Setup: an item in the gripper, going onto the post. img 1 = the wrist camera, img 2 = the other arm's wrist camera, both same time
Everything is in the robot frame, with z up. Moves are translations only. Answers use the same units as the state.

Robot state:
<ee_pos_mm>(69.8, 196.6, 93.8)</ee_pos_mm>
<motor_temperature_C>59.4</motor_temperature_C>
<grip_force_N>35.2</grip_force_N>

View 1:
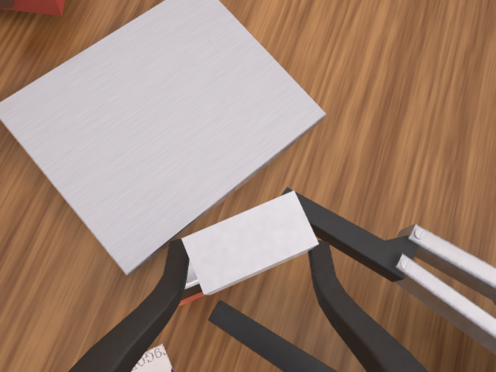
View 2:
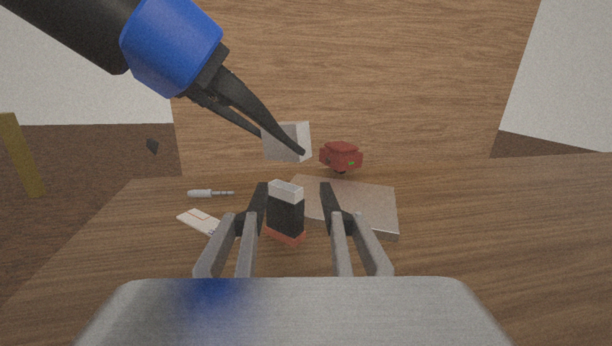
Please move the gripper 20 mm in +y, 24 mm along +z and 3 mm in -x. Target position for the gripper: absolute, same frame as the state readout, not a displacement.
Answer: (66.8, 216.6, 117.8)
